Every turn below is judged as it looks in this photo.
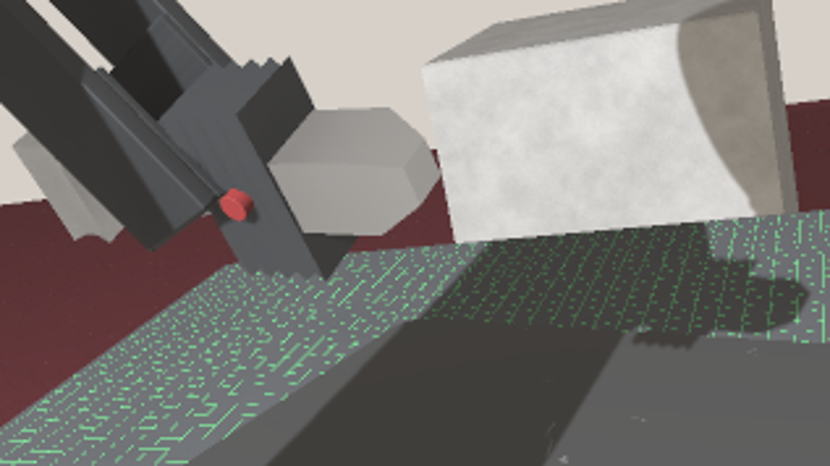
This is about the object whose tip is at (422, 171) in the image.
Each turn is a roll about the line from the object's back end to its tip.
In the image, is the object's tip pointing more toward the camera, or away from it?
toward
